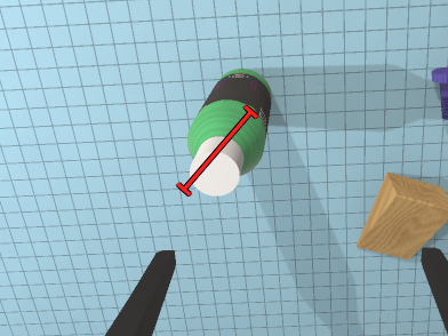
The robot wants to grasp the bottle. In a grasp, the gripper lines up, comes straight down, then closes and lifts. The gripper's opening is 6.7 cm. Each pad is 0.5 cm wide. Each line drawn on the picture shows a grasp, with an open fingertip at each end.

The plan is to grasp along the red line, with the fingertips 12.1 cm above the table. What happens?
It's held firmly, and lifts cleanly.
